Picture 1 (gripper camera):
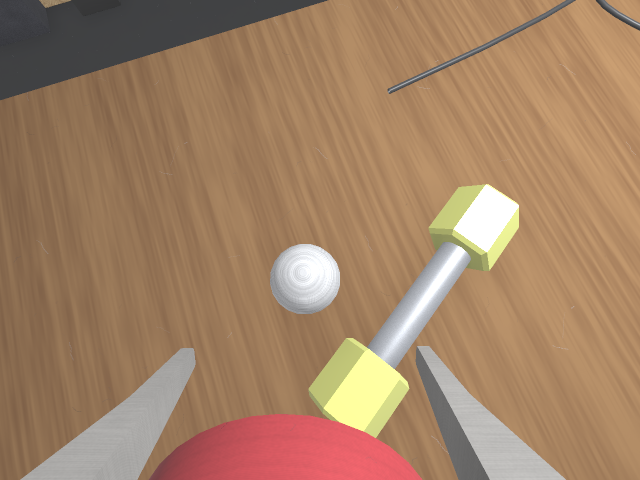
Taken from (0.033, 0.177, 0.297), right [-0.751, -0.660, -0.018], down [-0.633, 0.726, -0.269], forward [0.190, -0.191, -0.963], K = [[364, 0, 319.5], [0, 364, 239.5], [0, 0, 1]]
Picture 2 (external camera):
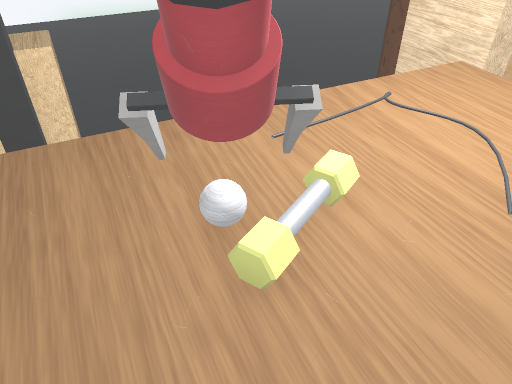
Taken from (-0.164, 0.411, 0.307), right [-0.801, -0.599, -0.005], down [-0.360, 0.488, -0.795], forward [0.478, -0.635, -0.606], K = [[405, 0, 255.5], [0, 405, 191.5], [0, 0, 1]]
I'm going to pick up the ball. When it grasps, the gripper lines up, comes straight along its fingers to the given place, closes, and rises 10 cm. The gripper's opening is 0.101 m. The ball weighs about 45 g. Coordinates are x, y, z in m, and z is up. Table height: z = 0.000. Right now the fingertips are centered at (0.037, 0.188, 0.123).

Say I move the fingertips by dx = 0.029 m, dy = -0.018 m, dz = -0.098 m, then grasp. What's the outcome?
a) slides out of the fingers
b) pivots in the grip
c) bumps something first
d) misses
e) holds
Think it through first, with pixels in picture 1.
Open fingertips: (231, 305) and (368, 303)
Their height above the table: 0.025 m
Way in: clear.
The fingers overlap it by 0.014 m from their tips.
They meet a corner or a slope.
That's too steep for friction to hold.
Answer: a
